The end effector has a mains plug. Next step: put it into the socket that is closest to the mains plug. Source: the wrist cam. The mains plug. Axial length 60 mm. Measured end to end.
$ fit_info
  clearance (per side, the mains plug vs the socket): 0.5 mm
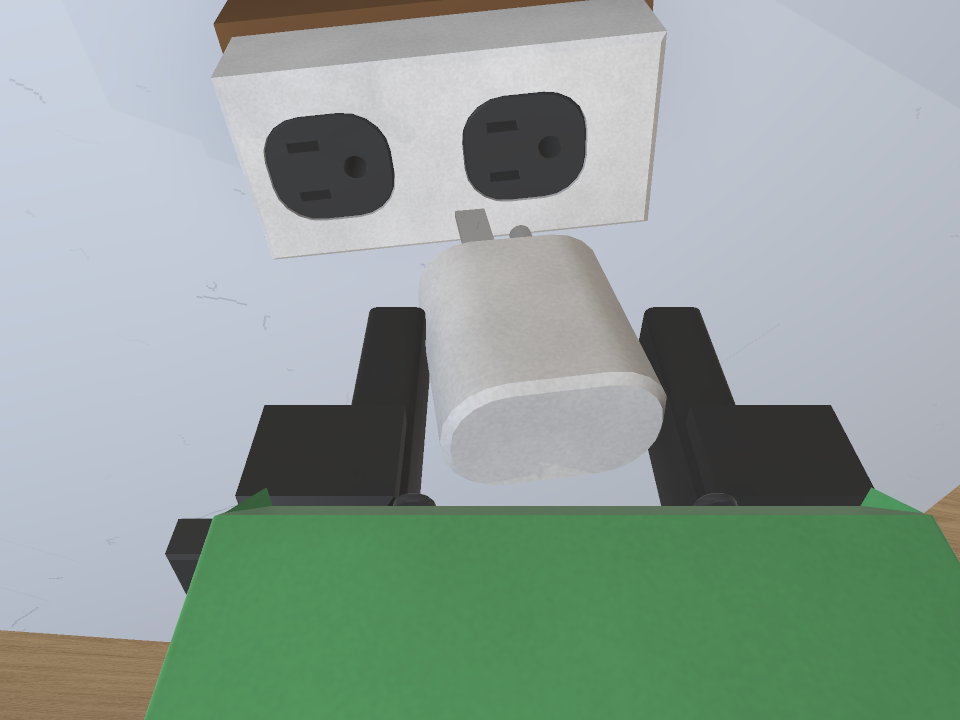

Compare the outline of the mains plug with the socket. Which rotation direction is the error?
Clockwise
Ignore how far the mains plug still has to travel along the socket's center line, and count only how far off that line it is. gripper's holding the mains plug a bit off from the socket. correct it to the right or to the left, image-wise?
to the right
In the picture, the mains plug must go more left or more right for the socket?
More right
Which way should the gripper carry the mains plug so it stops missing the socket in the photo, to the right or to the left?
It should carry it to the right.
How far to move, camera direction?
6 mm toward the camera.
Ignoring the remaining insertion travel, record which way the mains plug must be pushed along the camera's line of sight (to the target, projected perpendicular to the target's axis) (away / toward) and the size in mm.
Toward, 6 mm
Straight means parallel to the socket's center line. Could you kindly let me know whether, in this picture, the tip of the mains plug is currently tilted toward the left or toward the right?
The tip is tilted toward the left.
